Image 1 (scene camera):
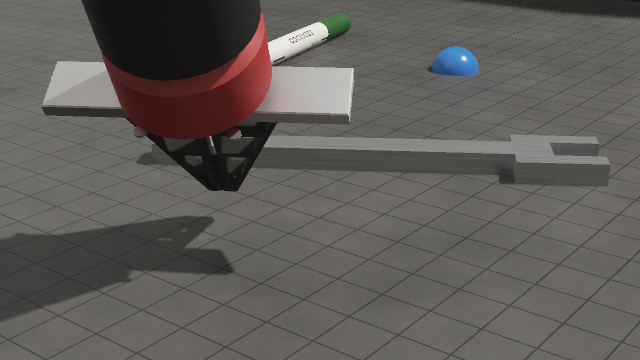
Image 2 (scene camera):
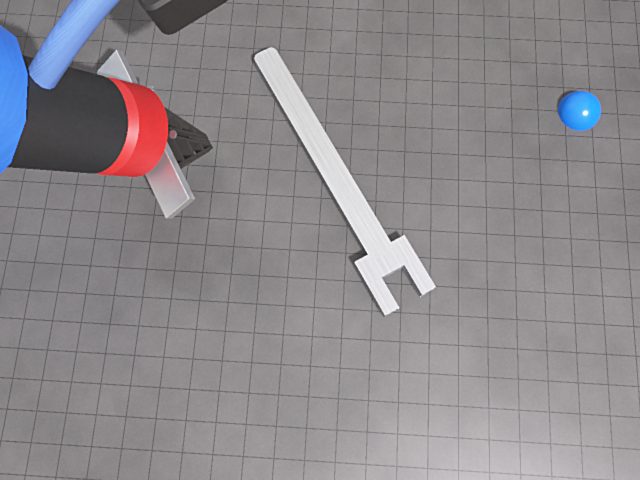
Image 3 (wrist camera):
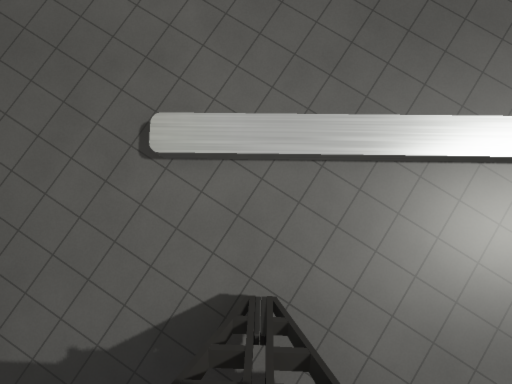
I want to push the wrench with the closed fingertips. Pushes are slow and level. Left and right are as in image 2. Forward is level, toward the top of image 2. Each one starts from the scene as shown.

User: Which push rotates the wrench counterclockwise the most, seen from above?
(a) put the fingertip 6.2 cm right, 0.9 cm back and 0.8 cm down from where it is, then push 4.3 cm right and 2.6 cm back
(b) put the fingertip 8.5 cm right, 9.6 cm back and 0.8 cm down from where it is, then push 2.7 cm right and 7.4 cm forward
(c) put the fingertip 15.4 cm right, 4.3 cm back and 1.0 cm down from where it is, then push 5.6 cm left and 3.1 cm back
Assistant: (b)

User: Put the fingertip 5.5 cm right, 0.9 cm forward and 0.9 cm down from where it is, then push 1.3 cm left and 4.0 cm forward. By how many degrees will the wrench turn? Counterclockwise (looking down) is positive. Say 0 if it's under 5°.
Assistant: 0

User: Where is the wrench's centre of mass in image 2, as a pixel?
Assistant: (339, 182)

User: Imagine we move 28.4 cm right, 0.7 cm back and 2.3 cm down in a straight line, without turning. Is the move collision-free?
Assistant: No

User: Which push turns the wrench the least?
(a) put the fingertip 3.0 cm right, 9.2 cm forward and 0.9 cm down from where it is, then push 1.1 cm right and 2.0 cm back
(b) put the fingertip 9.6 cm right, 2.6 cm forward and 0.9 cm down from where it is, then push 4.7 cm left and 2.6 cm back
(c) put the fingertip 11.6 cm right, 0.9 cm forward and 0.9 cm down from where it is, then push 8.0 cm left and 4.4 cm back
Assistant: (a)

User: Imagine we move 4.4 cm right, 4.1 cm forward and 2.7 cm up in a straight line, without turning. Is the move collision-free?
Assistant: Yes.
